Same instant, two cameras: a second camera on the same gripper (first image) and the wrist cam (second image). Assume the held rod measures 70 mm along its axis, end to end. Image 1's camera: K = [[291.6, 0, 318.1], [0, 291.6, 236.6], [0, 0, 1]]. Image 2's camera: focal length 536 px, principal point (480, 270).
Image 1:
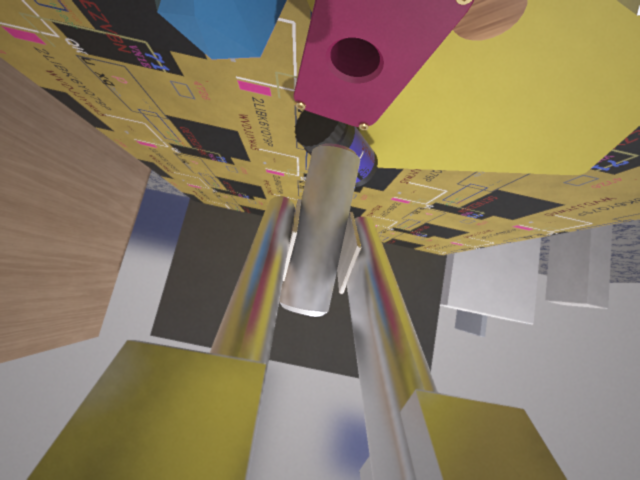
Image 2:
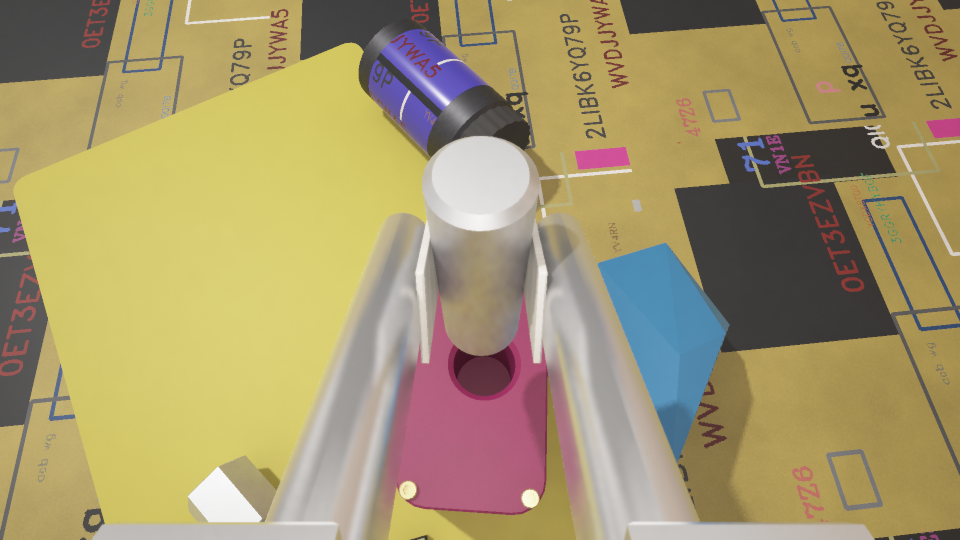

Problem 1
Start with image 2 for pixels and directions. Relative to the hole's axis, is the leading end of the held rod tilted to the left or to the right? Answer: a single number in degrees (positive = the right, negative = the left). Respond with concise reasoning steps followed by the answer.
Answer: Leading end at (481, 323)
50 mm back along its center line: (481, 233)
If it were straight, that would be at (482, 250)
The difference has a component of 1.0 px to the left
At about 4.7 px/mm, that's 1.0 / 4.7 = 0.2 mm
Its rear end leans asin(0.2 / 50) = 0° that way
=> 0
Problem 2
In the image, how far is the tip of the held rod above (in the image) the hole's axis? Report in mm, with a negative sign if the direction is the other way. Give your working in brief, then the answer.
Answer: Leading end at (481, 323), hole at (484, 363)
Gap along the axis ≈ 44.2 mm
Pushed straight in, it lands at (481, 359)
Its miss has a component of 4.0 px toward the top of the picture
Scale that way ≈ 2.65 px/mm
Offset = 4.0 / 2.65 = 1.5 mm
=> 1.5
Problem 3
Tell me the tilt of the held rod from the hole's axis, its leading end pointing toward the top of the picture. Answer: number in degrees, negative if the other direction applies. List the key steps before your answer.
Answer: Leading end at (481, 323)
50 mm back along its center line: (481, 233)
If it were straight, that would be at (482, 250)
The difference has a component of 17.0 px toward the top of the picture
At about 4.21 px/mm, that's 17.0 / 4.21 = 4.0 mm
Its rear end leans asin(4.0 / 50) = 5° that way, so its leading end points toward the bottom of the picture
=> -5
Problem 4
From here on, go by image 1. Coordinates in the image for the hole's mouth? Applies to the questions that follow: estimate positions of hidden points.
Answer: (354, 62)
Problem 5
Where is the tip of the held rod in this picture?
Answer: (337, 152)
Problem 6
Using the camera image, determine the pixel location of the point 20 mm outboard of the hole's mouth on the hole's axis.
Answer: (345, 101)
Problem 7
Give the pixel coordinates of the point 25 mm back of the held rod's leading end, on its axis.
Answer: (325, 206)
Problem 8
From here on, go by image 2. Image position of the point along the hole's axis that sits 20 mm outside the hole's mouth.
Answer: (484, 349)
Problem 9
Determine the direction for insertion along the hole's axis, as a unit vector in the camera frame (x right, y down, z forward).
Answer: [0.00, 0.40, 0.92]
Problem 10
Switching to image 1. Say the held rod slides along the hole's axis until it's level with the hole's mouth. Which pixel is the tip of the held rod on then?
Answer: (355, 65)
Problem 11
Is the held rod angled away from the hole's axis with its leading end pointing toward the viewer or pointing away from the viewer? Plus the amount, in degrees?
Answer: 5 degrees toward
